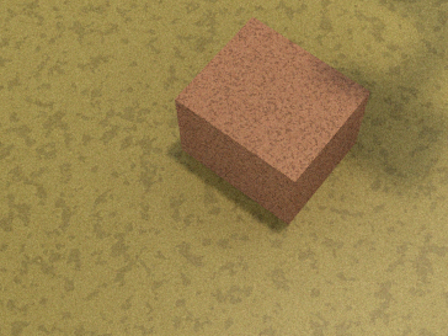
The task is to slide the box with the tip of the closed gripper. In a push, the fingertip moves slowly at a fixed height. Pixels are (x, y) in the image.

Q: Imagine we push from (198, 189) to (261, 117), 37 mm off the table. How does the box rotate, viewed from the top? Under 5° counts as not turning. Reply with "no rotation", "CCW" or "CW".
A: no rotation
